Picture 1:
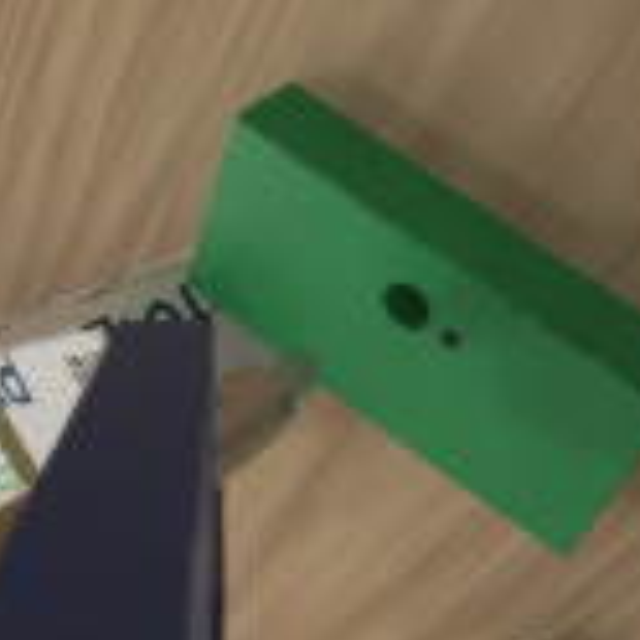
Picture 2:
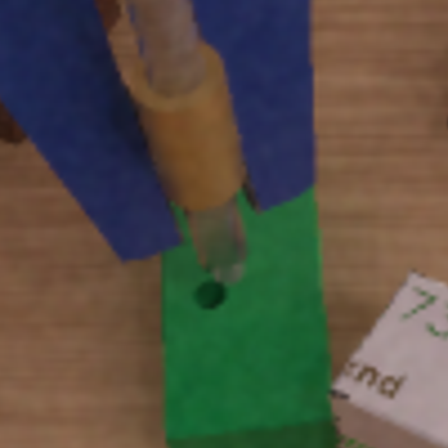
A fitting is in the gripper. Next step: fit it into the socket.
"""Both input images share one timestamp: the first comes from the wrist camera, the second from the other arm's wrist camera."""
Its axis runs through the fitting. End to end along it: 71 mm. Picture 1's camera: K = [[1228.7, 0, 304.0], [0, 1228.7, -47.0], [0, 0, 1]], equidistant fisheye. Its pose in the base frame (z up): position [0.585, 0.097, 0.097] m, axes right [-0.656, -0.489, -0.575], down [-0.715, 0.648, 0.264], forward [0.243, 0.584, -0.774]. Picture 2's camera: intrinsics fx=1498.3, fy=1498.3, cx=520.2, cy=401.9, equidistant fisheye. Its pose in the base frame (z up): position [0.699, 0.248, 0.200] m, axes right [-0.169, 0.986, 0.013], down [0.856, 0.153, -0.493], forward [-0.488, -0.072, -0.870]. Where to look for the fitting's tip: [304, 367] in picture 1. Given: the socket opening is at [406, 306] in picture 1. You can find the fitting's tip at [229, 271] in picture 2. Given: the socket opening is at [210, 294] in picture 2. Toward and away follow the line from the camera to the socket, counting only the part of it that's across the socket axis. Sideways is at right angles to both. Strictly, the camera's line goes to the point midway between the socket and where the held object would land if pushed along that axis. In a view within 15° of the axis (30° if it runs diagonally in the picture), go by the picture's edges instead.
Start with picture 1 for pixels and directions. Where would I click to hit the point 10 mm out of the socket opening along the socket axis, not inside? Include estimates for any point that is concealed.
[349, 357]
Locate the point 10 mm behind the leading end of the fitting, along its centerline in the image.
[237, 420]
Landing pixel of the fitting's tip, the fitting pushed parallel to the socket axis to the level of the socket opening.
[363, 315]
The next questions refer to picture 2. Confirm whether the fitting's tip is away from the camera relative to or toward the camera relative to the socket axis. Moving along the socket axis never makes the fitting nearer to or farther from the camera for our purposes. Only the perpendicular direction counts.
toward
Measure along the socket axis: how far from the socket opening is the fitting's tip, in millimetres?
10 mm
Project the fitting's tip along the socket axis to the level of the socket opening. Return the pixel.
[239, 310]
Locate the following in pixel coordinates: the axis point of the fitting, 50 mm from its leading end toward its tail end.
[169, 46]
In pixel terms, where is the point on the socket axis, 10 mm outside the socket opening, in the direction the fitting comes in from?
[199, 257]
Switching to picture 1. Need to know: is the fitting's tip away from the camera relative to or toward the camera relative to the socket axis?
away
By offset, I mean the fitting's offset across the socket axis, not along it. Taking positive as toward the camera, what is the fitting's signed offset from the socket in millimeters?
-5 mm
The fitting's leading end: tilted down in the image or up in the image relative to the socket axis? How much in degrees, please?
down, 2°
